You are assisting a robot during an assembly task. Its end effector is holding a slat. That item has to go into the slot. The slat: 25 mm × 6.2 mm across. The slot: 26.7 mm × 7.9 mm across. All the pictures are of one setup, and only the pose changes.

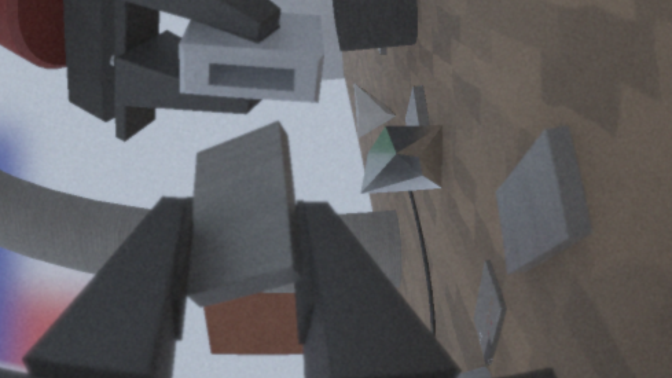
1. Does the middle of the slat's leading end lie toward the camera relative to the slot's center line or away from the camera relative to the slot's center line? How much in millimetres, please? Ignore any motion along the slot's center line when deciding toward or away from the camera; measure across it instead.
6.7 mm away
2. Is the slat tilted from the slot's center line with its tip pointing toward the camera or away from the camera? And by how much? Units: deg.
6 degrees toward
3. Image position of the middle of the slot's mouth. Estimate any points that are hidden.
(251, 77)

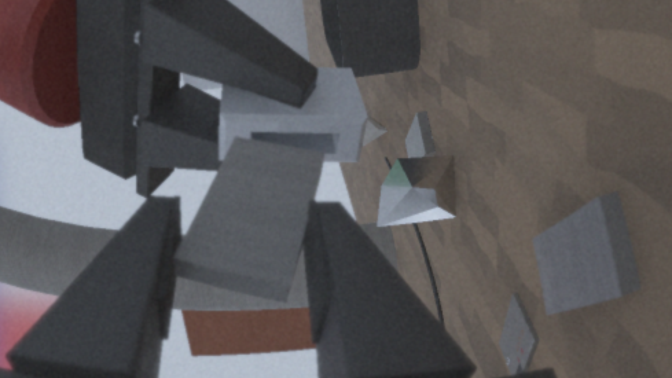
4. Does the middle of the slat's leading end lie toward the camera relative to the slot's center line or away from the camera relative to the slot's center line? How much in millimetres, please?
7.2 mm toward
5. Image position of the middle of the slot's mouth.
(294, 143)

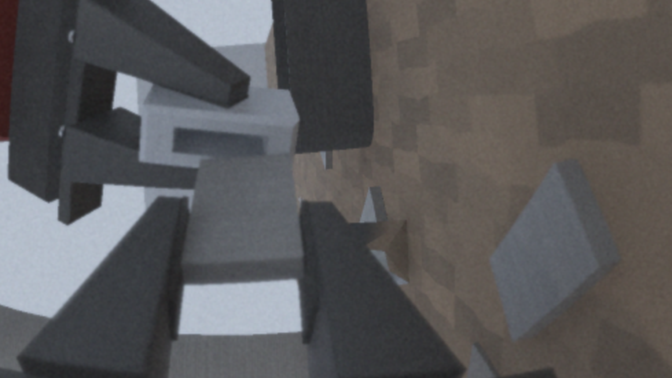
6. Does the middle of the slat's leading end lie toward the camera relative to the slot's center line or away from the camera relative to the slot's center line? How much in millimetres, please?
5.5 mm away
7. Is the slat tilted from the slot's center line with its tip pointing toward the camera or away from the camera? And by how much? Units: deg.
5 degrees toward
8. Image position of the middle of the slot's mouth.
(220, 144)

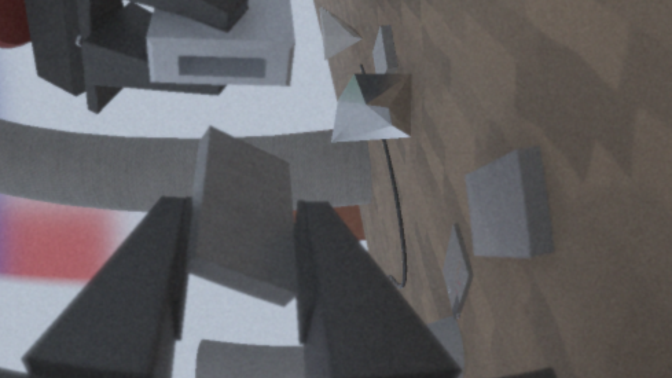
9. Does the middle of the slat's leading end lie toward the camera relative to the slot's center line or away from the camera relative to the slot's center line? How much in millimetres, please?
7.8 mm away
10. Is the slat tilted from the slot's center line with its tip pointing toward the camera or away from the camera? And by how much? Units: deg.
11 degrees away
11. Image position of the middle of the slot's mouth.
(222, 67)

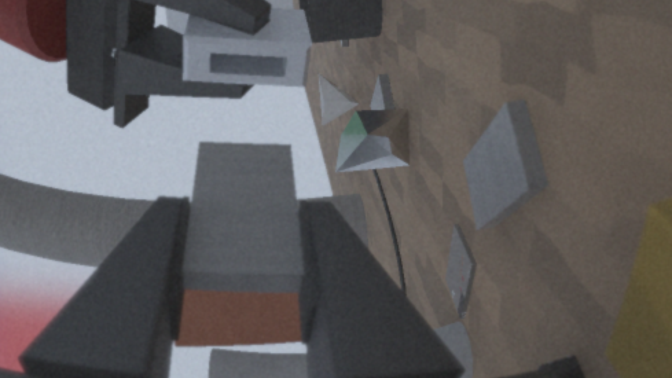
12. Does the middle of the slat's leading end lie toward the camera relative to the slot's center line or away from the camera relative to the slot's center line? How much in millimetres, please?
2.0 mm away
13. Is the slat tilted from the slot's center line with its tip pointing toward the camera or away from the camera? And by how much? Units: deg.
0 degrees
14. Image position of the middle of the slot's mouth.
(248, 65)
